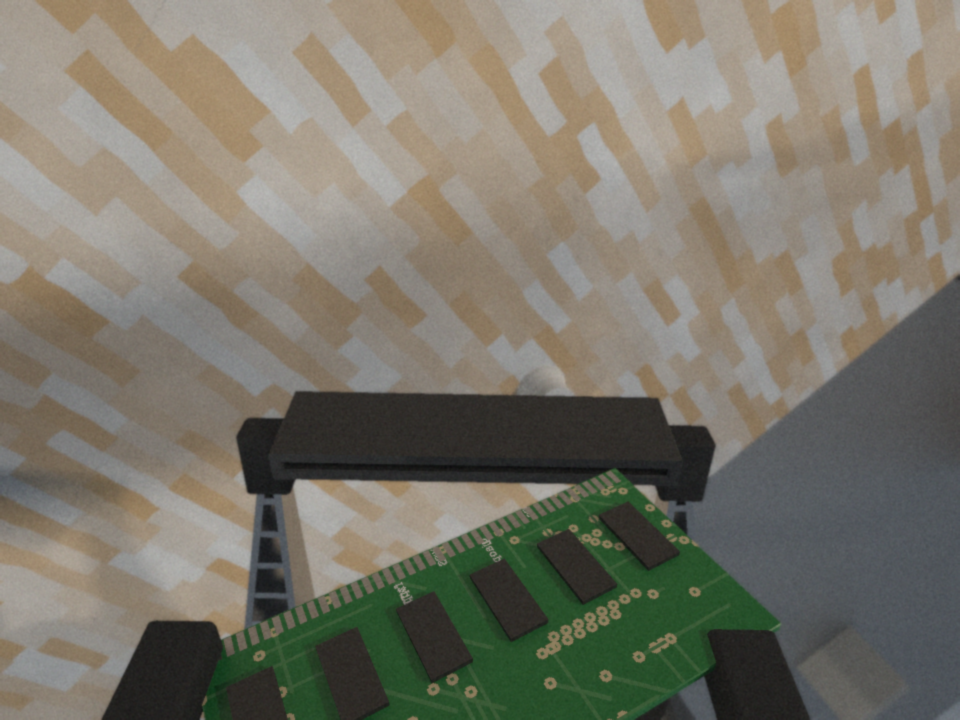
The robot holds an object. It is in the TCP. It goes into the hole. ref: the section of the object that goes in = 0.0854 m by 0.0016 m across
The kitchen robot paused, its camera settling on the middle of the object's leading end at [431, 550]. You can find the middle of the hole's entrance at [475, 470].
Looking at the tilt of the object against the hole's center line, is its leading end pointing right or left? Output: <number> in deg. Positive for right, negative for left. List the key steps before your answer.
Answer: Leading end at [431, 550]
30 mm back along its center line: [511, 682]
If it were straight, that would be at [417, 707]
The difference has a component of 92.8 px right
At about 6.6 px/mm, that's 92.8 / 6.6 = 14.1 mm
Its back end leans asin(14.1 / 30) = 28° that way, so its leading end points left
Final answer: -28
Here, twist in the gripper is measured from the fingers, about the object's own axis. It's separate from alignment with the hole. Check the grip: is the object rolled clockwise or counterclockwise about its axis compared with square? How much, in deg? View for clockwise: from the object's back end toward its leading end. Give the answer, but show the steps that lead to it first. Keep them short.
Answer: Across its leading end, its midline runs from [207, 648] to [606, 473]
Square in the fingers, that would run from [202, 635] to [605, 485]
So it's rolled about 5° counterclockwise
Final answer: counterclockwise, 5 degrees
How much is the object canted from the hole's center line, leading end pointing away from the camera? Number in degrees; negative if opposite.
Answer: 3
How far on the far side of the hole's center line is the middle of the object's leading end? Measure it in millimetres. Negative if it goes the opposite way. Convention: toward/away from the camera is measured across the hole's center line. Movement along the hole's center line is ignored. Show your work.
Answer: Leading end at [431, 550], hole at [475, 470]
Gap along the axis ≈ 25.2 mm
Pushed straight in, it lands at [438, 461]
Its miss has a component of 7.4 px toward the camera
Scale that way ≈ 3.41 px/mm
Offset = 7.4 / 3.41 = 2.2 mm
Final answer: -2.2
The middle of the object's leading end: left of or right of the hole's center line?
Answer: left
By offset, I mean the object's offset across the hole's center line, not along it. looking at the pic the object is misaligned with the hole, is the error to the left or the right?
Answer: to the left
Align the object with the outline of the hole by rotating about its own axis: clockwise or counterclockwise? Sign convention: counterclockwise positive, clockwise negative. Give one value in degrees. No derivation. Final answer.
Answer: -4
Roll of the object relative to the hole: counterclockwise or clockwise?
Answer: counterclockwise
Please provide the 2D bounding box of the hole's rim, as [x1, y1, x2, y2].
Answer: [290, 463, 660, 476]
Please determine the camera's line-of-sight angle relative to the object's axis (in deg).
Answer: 51 degrees
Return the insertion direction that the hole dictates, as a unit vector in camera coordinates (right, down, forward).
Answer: [0.01, -0.54, 0.84]
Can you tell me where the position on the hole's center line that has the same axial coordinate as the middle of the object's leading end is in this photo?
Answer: [474, 560]
